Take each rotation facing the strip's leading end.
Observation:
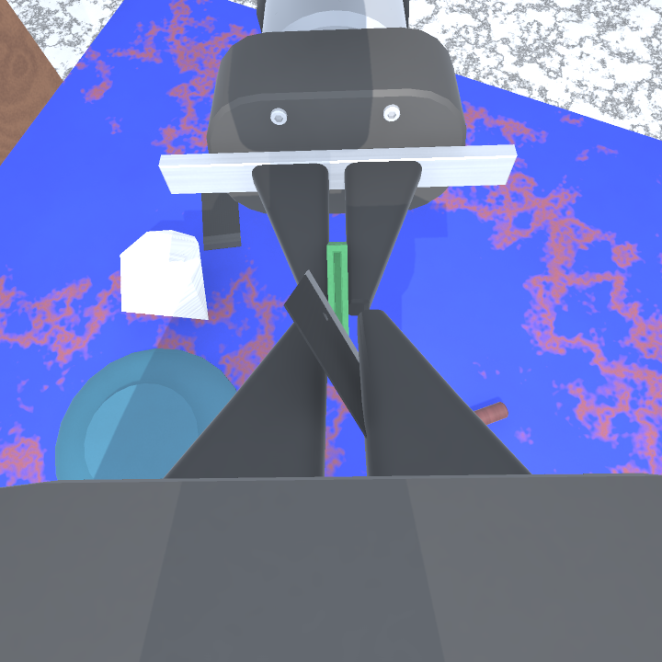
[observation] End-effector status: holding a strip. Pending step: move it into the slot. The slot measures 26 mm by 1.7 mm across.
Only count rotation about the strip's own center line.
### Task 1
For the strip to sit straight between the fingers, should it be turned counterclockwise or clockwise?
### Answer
counterclockwise
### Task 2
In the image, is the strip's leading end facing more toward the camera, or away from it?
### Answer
away
